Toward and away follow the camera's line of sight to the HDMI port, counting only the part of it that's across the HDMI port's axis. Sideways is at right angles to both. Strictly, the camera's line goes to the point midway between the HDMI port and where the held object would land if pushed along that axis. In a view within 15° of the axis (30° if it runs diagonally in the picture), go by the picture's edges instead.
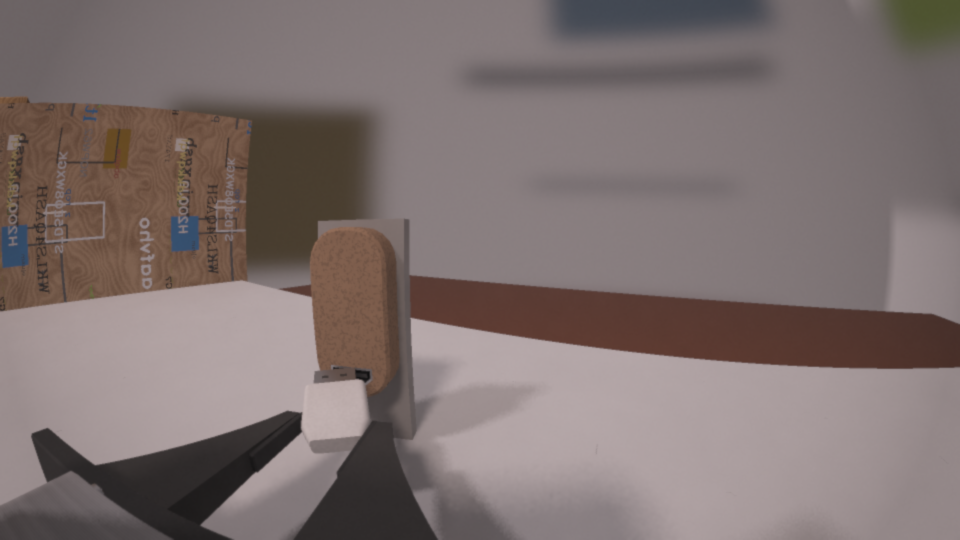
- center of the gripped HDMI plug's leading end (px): [335, 374]
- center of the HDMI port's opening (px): [351, 375]
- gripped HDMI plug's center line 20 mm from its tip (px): [336, 412]
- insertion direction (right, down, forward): [0.07, -0.10, 0.99]
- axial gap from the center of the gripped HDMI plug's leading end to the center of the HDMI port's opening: 3.0 mm
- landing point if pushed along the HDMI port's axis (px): [339, 371]
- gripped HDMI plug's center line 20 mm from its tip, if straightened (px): [306, 398]

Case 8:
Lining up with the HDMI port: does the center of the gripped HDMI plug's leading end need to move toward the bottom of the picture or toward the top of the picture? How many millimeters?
3.9 mm down

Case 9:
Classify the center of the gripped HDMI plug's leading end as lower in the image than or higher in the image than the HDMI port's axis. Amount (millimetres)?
3.9 mm higher

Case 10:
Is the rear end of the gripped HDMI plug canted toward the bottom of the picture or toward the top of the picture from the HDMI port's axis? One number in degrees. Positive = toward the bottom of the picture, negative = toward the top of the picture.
26

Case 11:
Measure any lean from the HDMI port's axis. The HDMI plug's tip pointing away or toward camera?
away

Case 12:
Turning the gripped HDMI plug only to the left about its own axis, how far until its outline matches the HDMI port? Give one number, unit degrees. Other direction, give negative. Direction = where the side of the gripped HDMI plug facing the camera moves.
0

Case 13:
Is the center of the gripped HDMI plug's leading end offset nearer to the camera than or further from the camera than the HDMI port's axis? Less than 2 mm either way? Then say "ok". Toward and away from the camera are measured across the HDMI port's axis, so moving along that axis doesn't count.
further

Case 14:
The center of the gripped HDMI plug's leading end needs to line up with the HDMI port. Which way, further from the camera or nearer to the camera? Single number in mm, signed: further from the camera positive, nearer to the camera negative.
-2.8
